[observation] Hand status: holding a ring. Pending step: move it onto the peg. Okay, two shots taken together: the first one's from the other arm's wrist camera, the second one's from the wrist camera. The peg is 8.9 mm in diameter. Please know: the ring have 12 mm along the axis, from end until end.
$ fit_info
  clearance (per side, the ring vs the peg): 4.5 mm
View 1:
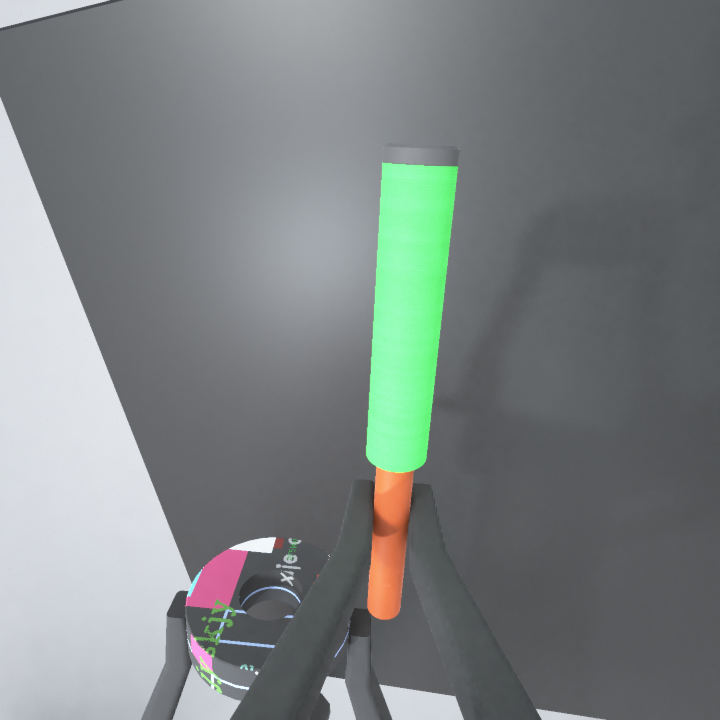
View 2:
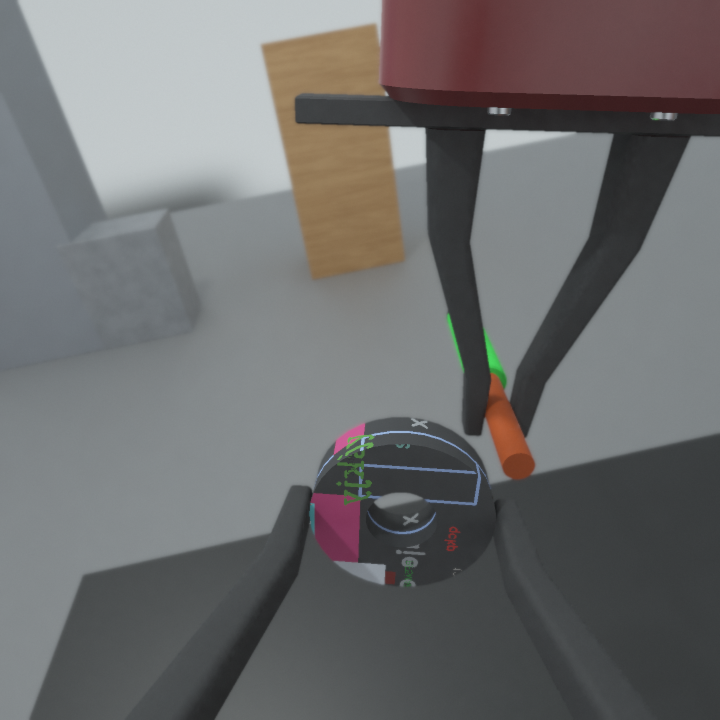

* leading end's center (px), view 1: [271, 593]
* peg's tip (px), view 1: [383, 605]
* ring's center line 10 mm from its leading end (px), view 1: [270, 619]
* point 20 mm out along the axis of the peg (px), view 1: [379, 657]
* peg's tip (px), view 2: [518, 466]
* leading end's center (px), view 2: [401, 489]
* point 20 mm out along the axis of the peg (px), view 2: [538, 518]
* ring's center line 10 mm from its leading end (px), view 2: [401, 515]
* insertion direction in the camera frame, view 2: [0.04, -0.44, 0.90]
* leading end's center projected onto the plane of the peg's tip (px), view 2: [400, 477]
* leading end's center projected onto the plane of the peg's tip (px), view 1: [270, 580]
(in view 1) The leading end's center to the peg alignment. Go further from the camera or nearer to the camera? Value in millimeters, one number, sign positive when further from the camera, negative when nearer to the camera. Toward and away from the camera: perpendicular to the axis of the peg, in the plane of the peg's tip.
-9
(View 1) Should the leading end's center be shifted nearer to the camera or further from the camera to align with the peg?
nearer
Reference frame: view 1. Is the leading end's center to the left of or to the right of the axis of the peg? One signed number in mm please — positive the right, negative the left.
-31
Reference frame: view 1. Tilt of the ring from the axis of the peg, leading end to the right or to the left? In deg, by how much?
right, 2°
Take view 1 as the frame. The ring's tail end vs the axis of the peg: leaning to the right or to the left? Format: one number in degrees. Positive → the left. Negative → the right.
2
